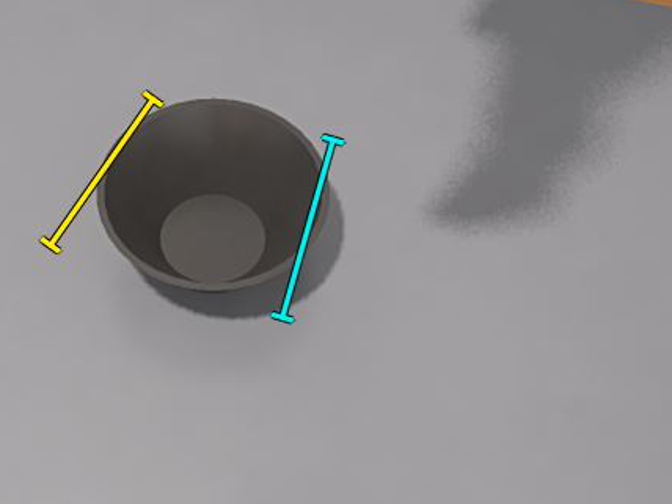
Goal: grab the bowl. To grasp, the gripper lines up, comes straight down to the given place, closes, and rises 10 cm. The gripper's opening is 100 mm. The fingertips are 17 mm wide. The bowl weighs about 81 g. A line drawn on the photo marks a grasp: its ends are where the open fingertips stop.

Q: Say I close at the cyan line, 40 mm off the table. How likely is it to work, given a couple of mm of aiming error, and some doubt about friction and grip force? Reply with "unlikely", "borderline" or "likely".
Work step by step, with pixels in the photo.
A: Open fingertips: (282, 317) and (333, 139)
Way in: clear.
The fingers overlap it by 7 mm from their tips.
They meet a corner or a slope.
That's too steep for friction to hold.
Answer: unlikely
